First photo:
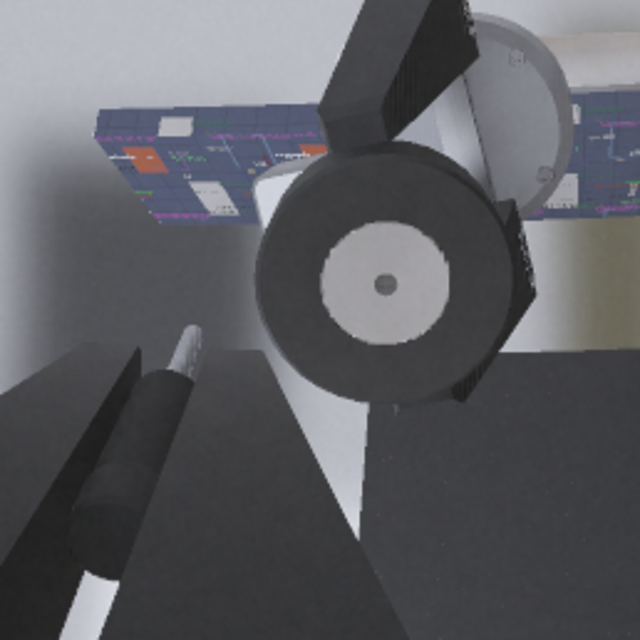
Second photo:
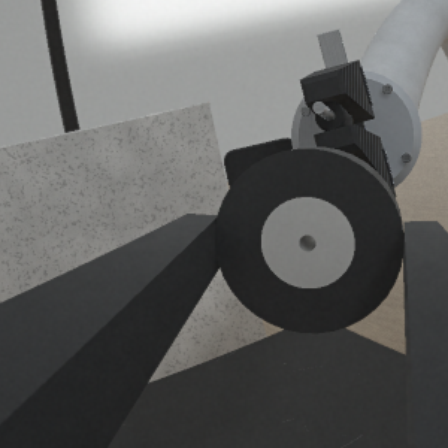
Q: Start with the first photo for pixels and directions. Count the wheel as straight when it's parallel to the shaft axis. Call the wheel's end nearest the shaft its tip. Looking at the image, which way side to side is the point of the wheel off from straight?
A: Left
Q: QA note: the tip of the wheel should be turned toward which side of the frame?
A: Right
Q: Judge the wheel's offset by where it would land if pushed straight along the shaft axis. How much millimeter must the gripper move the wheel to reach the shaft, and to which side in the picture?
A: 28.4 mm to the left
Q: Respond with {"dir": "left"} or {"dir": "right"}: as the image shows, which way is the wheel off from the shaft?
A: {"dir": "right"}
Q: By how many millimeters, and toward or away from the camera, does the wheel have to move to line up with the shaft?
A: 9.7 mm away from the camera.
